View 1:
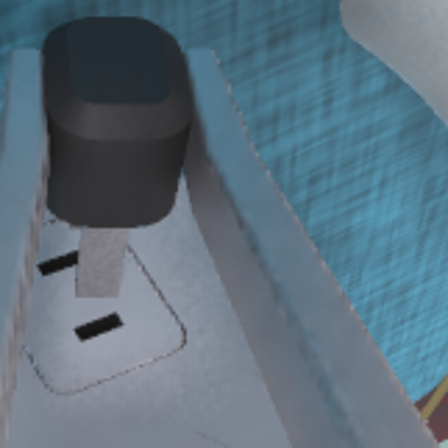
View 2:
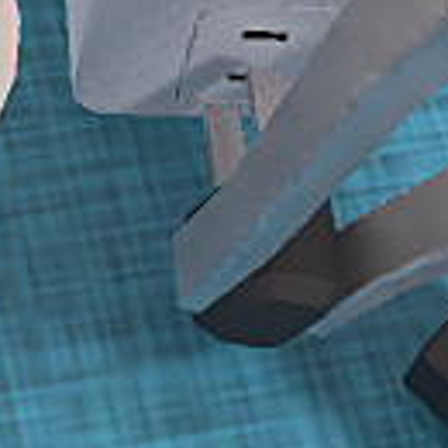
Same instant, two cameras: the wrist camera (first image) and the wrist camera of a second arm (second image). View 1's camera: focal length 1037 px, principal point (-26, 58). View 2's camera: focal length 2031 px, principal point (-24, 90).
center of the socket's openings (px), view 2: (257, 57)
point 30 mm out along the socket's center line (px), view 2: (278, 222)
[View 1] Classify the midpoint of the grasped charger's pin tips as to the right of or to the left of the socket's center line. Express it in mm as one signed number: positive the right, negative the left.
+1.4
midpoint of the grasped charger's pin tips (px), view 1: (92, 260)
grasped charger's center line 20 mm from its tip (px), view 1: (103, 172)
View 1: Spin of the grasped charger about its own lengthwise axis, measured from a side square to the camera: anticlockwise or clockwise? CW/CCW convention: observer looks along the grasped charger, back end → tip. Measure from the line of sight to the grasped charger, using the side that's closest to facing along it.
anticlockwise
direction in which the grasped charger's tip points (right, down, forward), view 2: [-0.03, -0.86, 0.51]
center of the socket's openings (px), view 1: (79, 294)
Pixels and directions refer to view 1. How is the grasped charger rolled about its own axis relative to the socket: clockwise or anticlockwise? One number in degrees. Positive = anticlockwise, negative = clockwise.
-23
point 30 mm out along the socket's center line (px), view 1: (93, 162)
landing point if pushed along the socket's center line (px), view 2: (239, 62)
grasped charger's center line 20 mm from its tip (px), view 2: (255, 199)
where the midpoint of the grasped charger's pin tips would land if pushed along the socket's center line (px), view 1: (90, 280)
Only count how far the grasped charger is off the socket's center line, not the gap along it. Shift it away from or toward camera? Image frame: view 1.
Toward
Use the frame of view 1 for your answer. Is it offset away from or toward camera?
Away
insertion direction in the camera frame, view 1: [0.00, 0.74, 0.67]
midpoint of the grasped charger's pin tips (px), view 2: (242, 89)
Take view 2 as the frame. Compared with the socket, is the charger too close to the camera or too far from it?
Too far
